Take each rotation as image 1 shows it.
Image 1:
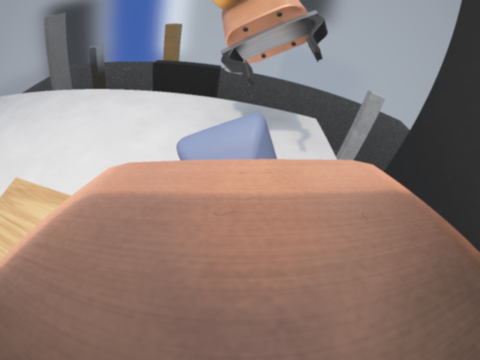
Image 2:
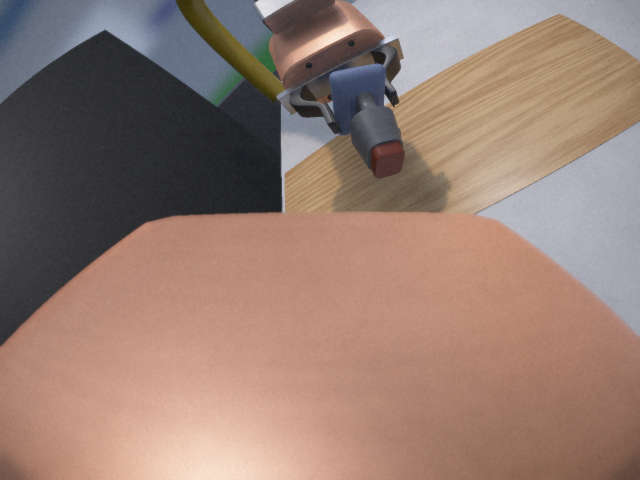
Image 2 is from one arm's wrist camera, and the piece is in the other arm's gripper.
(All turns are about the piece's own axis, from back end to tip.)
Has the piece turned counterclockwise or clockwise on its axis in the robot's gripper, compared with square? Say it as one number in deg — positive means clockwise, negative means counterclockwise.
-18
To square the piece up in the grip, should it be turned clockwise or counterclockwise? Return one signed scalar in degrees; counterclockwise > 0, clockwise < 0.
-18
